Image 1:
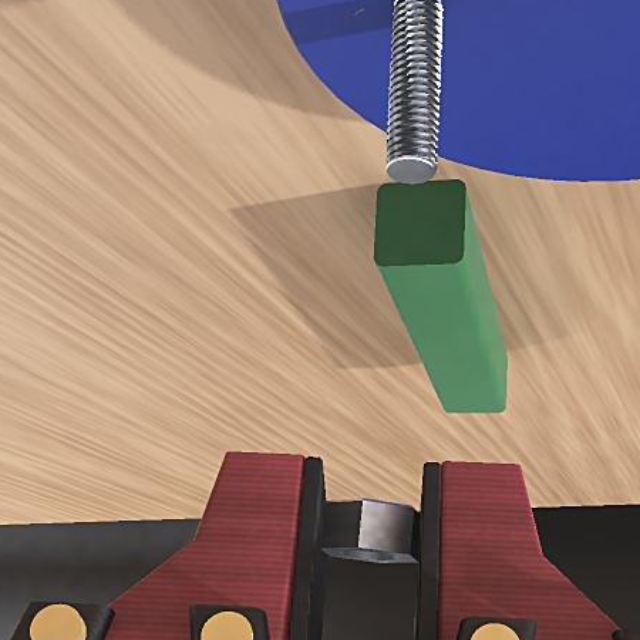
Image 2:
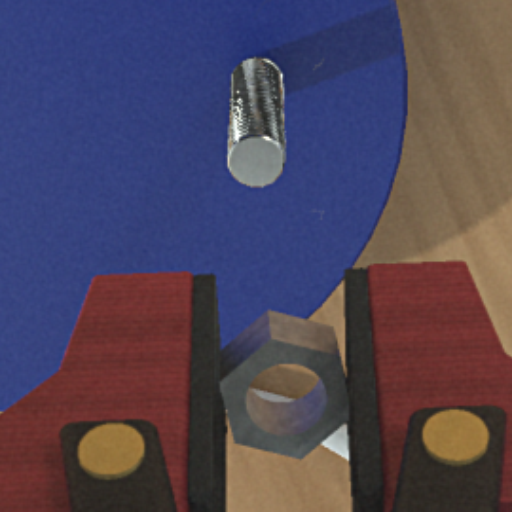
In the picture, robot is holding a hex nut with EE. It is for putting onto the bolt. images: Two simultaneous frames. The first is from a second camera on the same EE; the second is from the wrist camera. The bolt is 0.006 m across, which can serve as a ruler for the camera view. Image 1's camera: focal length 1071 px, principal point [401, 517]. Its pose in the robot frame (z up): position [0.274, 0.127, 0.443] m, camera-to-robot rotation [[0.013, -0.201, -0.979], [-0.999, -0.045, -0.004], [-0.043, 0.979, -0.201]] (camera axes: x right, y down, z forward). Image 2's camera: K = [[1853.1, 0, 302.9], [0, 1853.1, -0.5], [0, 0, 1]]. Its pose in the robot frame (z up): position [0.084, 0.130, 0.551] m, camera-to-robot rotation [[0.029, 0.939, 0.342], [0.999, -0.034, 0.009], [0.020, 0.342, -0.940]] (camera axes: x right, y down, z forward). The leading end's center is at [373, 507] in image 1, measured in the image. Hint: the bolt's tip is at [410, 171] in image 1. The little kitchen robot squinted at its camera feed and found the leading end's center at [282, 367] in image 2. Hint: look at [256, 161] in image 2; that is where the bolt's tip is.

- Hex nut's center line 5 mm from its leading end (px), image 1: [369, 554]
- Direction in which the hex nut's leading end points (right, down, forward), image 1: [0.09, -0.98, 0.17]
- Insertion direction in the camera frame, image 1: [0.04, -0.98, 0.20]
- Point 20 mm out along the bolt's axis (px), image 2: [255, 255]
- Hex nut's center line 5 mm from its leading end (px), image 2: [286, 399]
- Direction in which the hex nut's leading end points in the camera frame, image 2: [-0.07, -0.31, 0.95]
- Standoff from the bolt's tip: 39.1 mm
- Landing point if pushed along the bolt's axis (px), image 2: [278, 163]
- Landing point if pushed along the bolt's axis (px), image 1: [390, 169]
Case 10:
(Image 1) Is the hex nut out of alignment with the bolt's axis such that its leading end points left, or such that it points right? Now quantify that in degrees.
Right, 3 degrees
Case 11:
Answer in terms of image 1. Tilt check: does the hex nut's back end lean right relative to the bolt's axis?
No
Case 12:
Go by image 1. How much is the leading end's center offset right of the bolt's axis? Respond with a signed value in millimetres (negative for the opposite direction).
-2.3
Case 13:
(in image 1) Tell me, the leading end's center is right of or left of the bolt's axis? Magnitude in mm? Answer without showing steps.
Left, 2.3 mm
